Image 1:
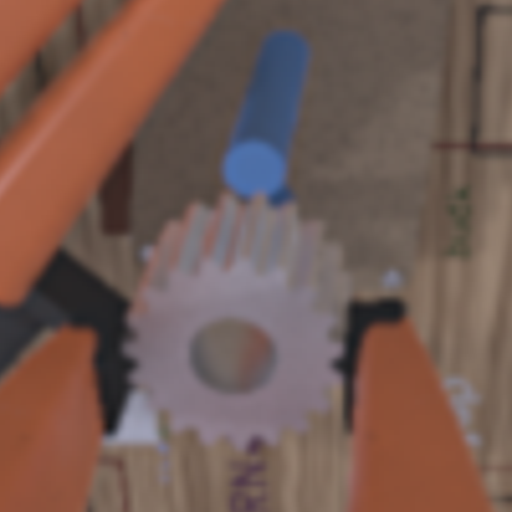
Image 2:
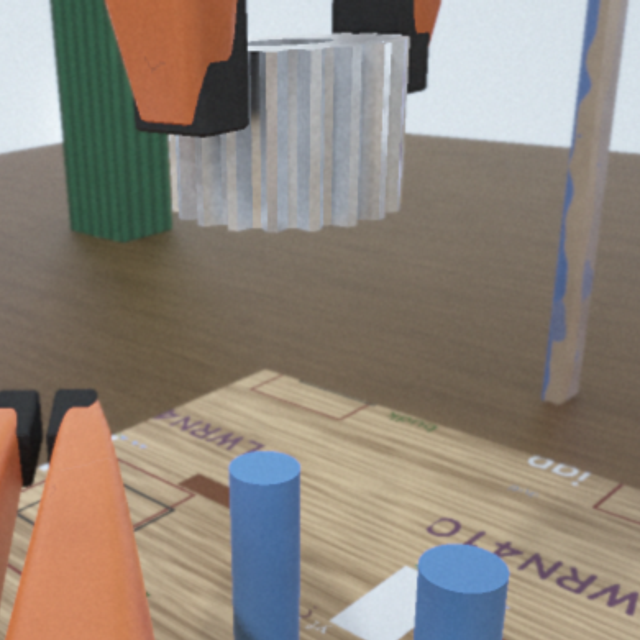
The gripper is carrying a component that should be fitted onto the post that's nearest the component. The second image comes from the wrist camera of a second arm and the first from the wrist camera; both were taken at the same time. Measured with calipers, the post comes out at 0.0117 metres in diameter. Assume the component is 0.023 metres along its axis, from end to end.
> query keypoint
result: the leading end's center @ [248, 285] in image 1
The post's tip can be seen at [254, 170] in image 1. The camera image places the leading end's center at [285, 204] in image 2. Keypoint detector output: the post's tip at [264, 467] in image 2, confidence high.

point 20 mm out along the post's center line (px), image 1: [242, 214]
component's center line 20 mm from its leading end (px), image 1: [235, 348]
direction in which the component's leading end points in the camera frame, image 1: [0.00, -0.49, 0.87]
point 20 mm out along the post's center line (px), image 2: [263, 353]
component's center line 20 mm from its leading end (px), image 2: [285, 61]
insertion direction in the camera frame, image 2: [0.05, 0.92, 0.40]
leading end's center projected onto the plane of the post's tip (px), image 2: [285, 463]
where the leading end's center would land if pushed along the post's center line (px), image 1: [272, 178]
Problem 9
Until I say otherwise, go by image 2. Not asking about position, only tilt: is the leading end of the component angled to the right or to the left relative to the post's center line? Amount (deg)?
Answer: 0°
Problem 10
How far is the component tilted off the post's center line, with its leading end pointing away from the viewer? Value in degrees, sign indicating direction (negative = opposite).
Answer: 0
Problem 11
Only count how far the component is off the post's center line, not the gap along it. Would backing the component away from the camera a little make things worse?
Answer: Yes
